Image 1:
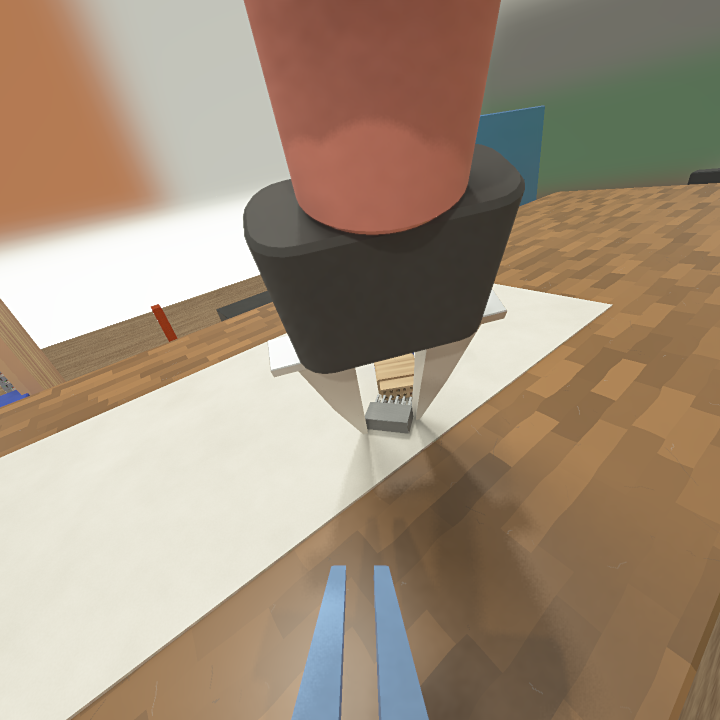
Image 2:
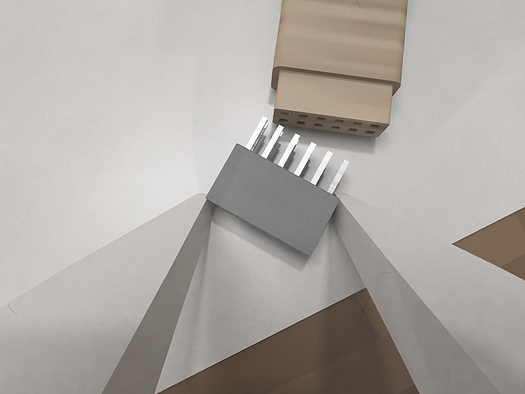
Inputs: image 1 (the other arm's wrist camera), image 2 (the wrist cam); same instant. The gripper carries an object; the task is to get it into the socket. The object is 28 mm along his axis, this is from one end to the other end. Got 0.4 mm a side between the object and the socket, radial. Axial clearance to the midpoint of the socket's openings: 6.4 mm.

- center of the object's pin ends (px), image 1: (395, 398)
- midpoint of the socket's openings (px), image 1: (401, 392)
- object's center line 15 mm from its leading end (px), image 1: (390, 412)
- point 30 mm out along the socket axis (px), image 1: (407, 418)
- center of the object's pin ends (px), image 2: (304, 141)
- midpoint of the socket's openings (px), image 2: (328, 123)
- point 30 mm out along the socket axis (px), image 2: (316, 227)
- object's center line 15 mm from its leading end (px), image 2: (279, 187)
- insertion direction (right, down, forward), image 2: [0.14, -0.98, 0.17]
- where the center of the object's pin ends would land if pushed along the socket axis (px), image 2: (307, 120)
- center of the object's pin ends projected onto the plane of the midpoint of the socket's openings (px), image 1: (393, 393)

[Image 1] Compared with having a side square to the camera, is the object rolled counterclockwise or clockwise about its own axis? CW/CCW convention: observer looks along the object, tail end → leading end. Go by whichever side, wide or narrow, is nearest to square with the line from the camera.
counterclockwise

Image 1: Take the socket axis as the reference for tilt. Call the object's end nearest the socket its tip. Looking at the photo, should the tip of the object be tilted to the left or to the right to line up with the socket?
To the left.

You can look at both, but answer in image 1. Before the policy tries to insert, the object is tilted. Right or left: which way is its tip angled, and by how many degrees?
Right, 21 degrees

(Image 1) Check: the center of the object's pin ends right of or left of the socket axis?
left

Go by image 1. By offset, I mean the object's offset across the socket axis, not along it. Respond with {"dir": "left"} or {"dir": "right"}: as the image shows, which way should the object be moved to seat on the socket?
{"dir": "right"}

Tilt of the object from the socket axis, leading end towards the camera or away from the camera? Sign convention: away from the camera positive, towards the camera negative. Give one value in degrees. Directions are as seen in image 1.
-3

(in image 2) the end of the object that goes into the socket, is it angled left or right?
right
